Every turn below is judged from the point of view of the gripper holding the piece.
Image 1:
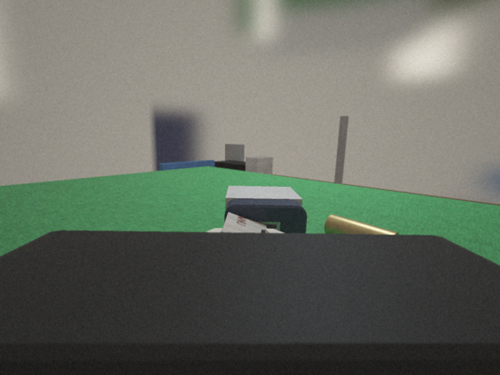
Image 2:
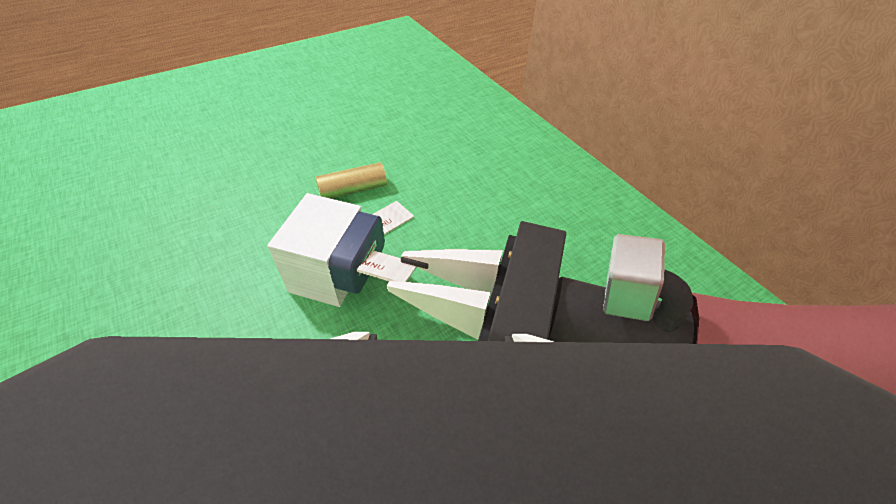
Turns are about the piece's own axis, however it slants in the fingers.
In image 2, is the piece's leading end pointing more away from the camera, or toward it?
Away

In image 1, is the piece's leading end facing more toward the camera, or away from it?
Away

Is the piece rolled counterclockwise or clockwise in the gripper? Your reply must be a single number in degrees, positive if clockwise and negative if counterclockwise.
19
